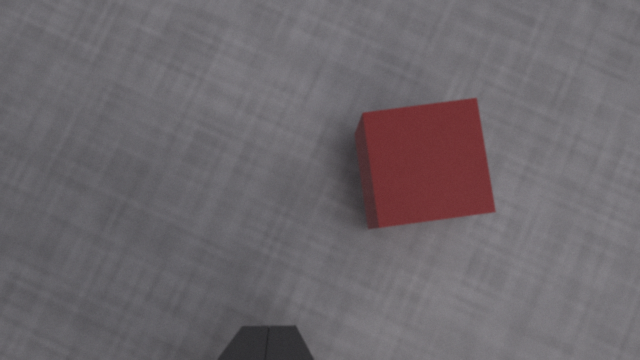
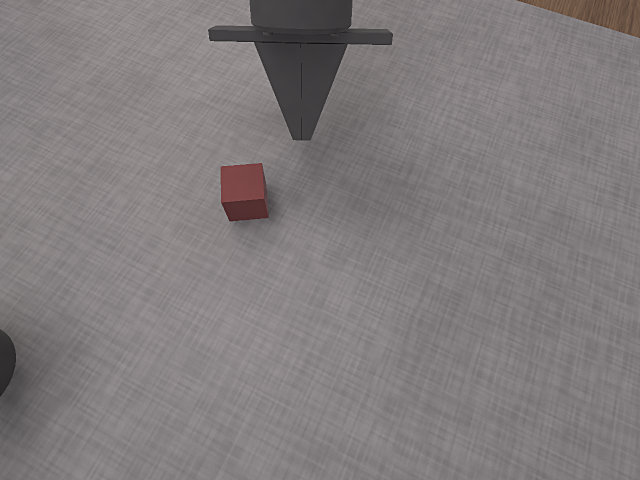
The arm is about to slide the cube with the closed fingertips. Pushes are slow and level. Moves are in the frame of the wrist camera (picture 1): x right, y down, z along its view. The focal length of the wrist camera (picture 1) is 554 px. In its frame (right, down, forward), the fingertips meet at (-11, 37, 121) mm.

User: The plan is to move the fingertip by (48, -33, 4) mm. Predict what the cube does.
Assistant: It slides, and turns counterclockwise by about 15° (seen from above).

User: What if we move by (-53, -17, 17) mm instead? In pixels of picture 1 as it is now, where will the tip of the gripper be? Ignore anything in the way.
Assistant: (63, 258)
